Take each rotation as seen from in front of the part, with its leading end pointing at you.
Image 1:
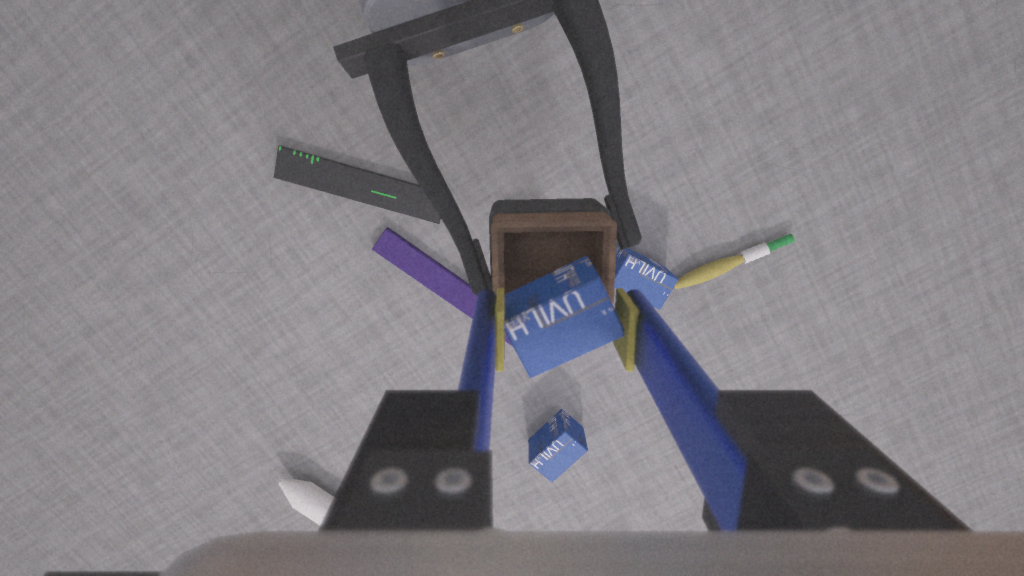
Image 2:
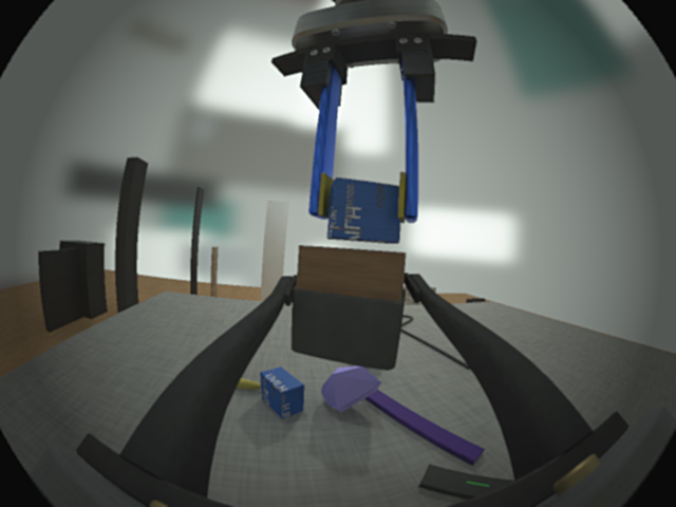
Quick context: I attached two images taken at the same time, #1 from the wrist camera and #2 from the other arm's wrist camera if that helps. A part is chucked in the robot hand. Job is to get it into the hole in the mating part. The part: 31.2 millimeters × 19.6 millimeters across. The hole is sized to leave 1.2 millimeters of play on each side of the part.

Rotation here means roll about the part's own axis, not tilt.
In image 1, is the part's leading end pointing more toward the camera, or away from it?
away
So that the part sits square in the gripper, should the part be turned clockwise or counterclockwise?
counterclockwise
